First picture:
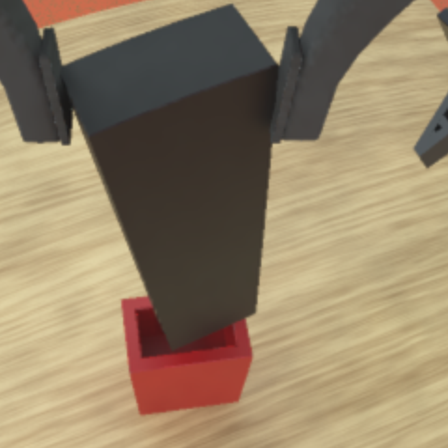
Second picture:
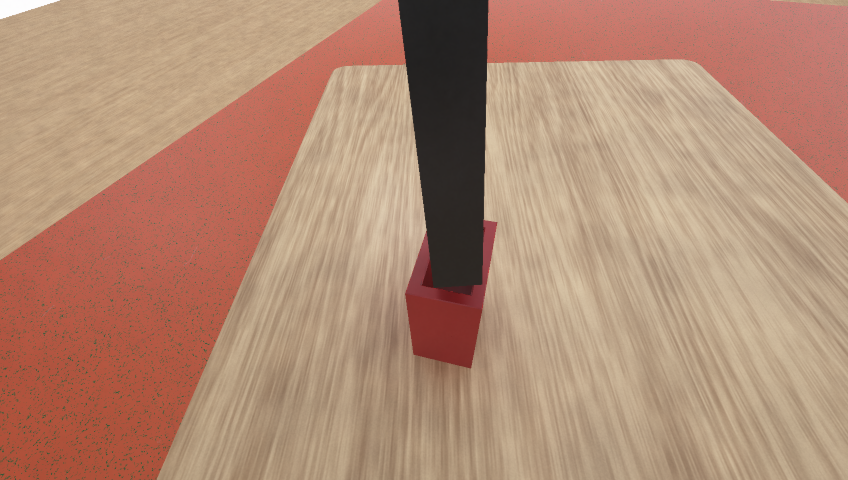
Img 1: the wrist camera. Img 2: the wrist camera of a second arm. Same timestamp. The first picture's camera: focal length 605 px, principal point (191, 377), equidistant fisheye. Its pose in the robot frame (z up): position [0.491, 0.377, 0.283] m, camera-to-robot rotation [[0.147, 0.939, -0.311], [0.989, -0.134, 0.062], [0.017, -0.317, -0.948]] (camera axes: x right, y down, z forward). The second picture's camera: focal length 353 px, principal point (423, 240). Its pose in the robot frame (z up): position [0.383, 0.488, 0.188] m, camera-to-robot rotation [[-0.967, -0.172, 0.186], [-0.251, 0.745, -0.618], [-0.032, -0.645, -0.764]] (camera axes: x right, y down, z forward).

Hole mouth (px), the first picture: (185, 326)
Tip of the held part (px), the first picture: (204, 311)
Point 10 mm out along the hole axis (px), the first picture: (186, 316)
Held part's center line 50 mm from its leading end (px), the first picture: (196, 259)
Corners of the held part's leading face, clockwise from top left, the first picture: (153, 309), (235, 273), (256, 313), (172, 351)
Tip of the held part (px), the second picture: (454, 253)
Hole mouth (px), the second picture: (454, 254)
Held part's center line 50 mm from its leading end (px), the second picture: (448, 141)
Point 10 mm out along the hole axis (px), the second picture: (455, 240)
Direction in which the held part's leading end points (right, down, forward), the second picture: [0.10, 0.73, 0.68]
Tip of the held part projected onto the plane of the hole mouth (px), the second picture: (453, 268)
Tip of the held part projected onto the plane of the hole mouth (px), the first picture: (203, 322)
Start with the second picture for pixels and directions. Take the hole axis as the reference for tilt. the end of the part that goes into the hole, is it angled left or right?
right
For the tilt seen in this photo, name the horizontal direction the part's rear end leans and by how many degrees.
Left, 4.5°
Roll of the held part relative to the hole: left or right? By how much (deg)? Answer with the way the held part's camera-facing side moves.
Right, 15.3 degrees
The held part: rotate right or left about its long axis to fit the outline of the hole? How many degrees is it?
Left, 15.3 degrees
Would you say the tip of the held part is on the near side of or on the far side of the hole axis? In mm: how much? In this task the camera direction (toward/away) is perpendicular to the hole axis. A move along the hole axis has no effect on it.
Near side, 7.3 mm
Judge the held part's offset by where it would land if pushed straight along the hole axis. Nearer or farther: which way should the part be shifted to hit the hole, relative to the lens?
Farther
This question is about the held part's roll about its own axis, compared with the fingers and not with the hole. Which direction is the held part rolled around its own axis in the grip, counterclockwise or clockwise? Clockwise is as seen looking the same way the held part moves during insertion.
Counterclockwise
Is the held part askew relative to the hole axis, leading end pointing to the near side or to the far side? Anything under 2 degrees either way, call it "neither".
Near side
